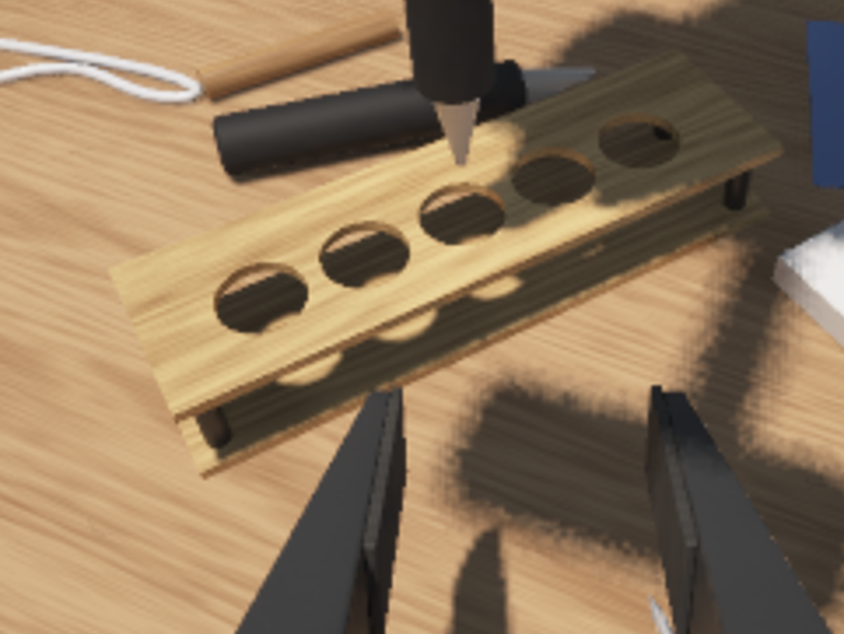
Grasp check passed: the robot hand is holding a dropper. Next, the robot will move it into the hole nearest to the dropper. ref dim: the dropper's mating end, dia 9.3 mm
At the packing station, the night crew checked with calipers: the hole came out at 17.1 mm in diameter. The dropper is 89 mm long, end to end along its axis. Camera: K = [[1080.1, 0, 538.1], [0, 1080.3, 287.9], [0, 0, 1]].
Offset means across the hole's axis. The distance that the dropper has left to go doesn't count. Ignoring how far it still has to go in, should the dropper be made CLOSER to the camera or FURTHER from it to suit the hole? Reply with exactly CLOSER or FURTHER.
FURTHER
